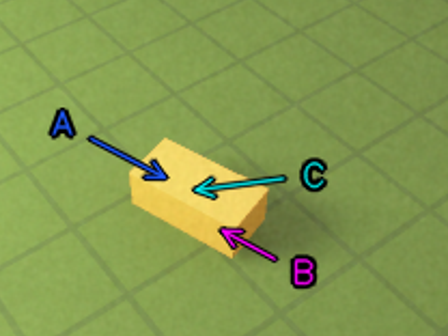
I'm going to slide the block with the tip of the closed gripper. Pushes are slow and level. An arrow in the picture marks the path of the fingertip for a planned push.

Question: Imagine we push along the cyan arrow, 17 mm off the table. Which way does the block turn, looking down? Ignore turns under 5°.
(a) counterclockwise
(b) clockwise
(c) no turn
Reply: b
